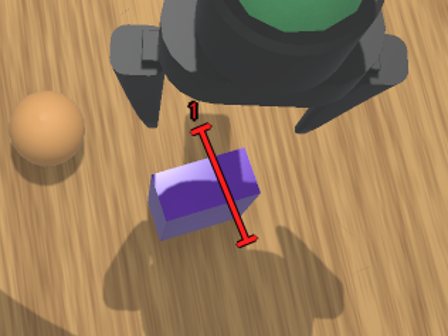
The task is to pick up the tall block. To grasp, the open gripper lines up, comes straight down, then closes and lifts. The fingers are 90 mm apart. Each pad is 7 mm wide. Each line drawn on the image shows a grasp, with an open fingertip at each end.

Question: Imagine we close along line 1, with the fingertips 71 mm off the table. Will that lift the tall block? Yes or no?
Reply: Yes
